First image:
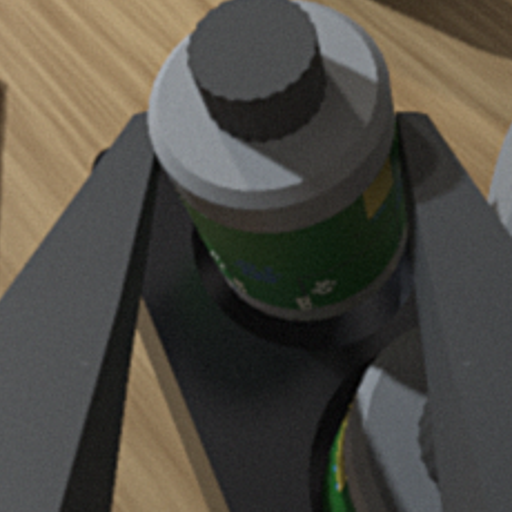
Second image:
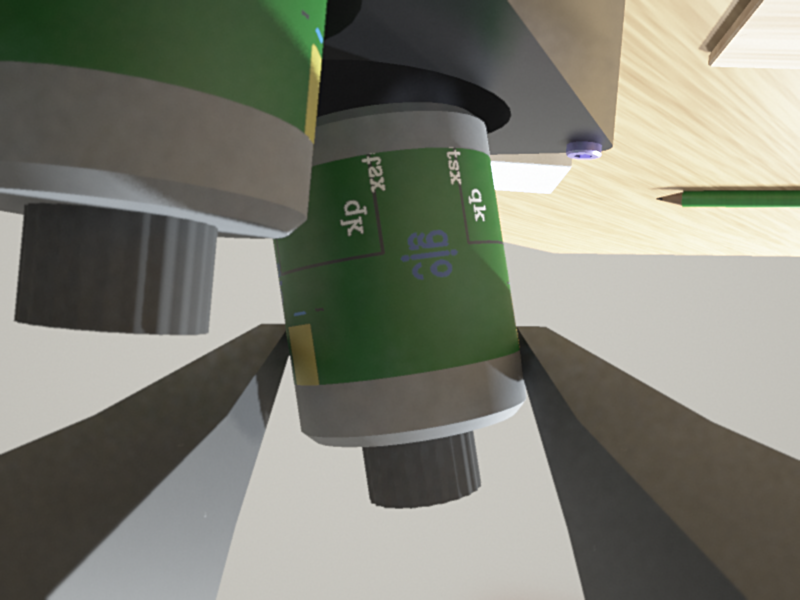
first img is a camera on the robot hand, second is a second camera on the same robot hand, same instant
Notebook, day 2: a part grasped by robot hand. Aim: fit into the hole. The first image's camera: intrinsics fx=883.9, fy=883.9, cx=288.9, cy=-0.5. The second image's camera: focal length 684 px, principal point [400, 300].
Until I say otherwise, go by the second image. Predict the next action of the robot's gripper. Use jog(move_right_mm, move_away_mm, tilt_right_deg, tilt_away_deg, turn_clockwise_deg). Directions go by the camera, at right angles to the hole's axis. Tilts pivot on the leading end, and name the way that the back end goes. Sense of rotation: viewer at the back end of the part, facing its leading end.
jog(0.2, 1.0, -13, 2, 0)

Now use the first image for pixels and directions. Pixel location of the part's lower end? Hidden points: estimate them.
[310, 225]

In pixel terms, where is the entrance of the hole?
[307, 232]

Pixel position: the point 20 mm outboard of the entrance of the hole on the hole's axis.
[317, 186]

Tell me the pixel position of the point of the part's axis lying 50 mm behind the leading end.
[266, 90]

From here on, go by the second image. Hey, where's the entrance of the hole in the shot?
[376, 108]

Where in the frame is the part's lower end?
[372, 136]

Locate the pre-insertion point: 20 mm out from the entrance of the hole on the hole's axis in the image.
[366, 221]

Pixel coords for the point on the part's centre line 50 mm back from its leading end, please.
[414, 419]

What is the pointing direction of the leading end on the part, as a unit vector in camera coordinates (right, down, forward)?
[-0.15, -0.99, 0.02]

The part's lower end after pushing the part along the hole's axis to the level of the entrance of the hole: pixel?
[374, 107]

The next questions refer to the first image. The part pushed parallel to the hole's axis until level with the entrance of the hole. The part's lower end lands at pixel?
[307, 236]
